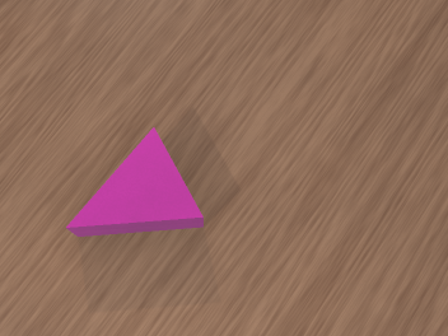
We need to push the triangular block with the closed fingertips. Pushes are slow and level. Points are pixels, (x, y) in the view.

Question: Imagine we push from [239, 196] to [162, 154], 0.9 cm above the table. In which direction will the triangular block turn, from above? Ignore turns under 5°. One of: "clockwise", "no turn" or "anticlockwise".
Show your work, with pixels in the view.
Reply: In the view, it goes mostly left.
The center of mass is at [144, 196].
The push's line passes above the center of mass.
Pushing left, above the center of mass, turns it counterclockwise.
Answer: anticlockwise
